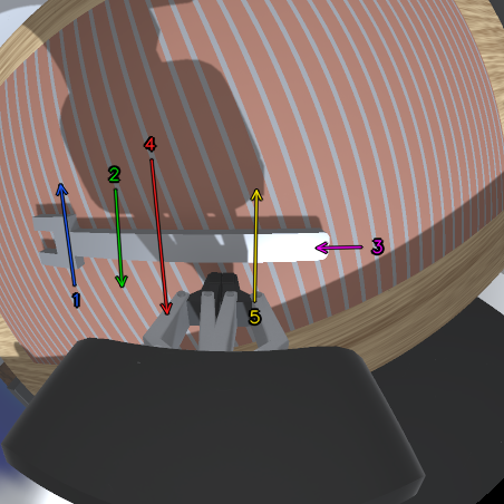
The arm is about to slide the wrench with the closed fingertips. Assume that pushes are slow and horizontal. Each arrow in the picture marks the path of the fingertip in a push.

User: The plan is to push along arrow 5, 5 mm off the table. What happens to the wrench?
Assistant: It slides, and turns counterclockwise by about 25° (seen from above).
